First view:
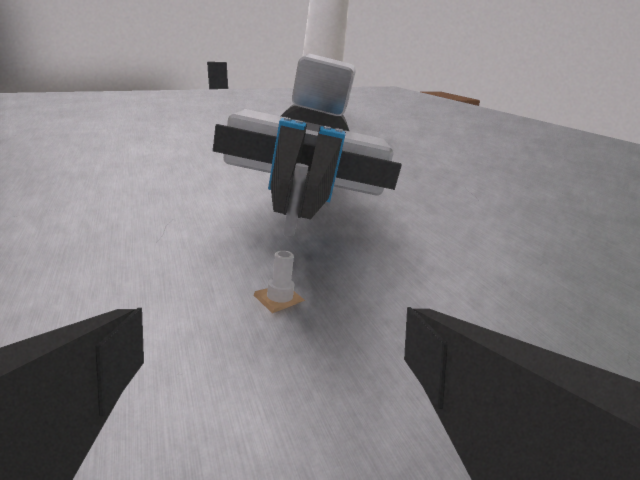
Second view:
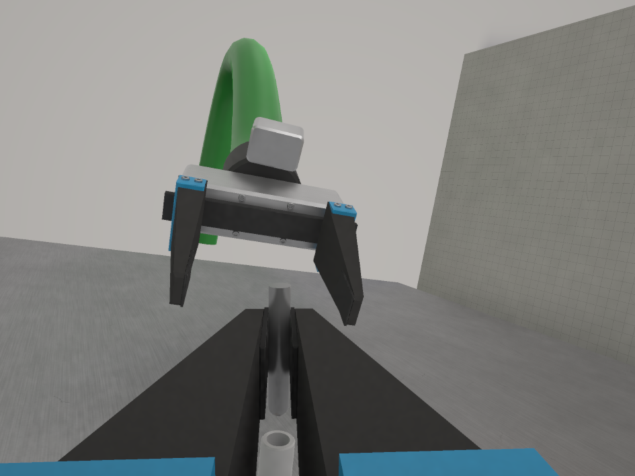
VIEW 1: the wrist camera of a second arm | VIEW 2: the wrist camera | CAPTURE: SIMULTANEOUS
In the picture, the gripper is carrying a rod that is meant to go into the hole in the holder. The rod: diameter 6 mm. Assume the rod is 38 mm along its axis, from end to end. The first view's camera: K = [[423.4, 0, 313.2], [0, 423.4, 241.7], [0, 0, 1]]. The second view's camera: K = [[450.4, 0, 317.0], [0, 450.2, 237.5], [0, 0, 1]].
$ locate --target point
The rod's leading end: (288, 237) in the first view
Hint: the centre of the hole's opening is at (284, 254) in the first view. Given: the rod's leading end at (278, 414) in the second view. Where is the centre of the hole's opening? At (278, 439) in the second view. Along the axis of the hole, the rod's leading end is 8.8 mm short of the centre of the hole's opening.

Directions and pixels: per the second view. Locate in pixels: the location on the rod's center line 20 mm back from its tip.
(279, 347)
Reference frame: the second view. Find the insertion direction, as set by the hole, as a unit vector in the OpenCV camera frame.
[-0.10, 0.99, 0.14]
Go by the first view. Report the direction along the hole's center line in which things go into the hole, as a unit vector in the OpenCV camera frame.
[-0.12, 0.92, 0.38]
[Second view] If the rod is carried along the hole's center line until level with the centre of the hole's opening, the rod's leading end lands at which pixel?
(275, 443)
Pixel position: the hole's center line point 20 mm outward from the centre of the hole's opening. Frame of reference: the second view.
(284, 374)
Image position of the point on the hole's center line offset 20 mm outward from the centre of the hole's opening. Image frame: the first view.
(288, 217)
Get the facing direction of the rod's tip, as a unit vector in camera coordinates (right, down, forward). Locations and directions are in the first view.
[-0.20, 0.91, 0.37]
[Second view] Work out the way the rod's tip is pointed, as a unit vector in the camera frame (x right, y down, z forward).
[-0.02, 0.99, 0.15]
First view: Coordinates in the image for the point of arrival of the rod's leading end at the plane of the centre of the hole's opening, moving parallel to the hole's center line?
(286, 252)
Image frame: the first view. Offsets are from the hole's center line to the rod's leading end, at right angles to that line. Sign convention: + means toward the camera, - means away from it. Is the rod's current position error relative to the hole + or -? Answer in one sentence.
The error is -.
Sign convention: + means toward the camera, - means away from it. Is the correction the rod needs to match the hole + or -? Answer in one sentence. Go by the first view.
The correction is +.
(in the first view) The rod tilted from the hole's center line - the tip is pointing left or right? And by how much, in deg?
Left, 5 degrees
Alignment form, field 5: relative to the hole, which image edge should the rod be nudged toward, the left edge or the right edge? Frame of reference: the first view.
Left edge
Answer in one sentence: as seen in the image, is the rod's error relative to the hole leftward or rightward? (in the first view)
Its error is rightward.
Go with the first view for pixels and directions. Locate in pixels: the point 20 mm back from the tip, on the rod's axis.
(295, 200)
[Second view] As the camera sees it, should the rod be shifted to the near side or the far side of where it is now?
the far side
